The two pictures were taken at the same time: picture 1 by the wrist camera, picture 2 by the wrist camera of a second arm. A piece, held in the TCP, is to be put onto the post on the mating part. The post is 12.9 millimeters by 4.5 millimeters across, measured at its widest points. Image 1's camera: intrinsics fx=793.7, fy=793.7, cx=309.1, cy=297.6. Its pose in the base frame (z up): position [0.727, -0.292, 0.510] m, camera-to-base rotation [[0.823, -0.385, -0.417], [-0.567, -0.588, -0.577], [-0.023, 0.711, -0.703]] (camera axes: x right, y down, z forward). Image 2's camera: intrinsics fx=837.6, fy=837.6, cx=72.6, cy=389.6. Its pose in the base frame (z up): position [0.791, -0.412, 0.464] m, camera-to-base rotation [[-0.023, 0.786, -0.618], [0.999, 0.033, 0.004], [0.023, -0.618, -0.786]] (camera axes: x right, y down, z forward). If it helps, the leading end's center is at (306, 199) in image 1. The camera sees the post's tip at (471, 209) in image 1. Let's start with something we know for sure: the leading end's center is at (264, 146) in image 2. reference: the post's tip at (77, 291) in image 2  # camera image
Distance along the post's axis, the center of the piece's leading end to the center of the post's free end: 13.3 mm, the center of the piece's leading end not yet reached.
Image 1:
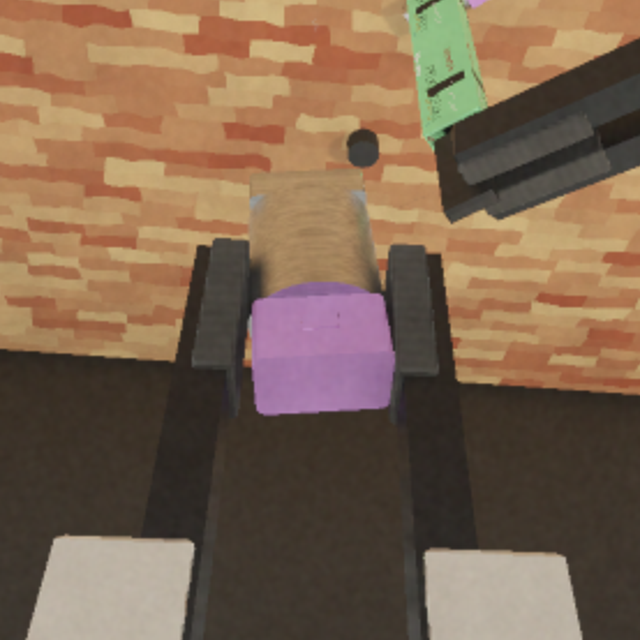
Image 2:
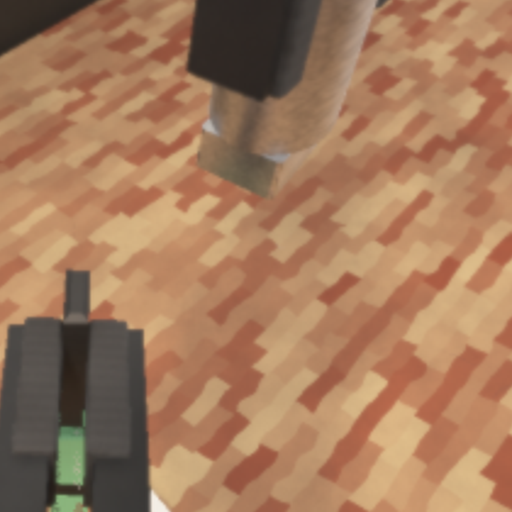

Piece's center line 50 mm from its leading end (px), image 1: (322, 372)
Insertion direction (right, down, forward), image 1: [0.03, -0.71, 0.70]
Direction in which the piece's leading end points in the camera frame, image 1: [-0.06, -0.68, 0.73]
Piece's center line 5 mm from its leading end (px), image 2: (269, 123)
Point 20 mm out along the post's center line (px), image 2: (80, 198)
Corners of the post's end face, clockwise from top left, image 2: (71, 269), (84, 270), (83, 313), (69, 313)
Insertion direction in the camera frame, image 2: [-0.02, 0.63, 0.78]
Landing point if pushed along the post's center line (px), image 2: (250, 205)
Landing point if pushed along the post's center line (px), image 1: (308, 163)

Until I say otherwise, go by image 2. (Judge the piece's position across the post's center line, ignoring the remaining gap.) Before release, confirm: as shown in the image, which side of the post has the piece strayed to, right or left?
Right

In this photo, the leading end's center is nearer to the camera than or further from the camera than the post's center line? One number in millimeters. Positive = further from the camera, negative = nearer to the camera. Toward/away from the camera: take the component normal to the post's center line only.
+29.4

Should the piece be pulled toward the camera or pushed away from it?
pulled

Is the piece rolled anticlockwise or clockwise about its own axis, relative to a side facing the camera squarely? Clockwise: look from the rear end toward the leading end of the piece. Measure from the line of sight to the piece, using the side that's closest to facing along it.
Clockwise

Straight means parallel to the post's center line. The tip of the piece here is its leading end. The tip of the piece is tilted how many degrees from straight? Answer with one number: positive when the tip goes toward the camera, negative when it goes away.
-6°

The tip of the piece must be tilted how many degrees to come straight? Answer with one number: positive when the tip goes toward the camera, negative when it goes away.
+6°

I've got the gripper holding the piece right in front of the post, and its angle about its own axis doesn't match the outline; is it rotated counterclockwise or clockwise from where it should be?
It's rotated 33° clockwise from where it should be.

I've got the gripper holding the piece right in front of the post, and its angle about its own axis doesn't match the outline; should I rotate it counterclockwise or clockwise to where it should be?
Rotate it 33° counterclockwise.

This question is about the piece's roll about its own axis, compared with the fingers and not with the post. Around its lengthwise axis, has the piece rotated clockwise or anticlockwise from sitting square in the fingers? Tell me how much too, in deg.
Anticlockwise, 2°
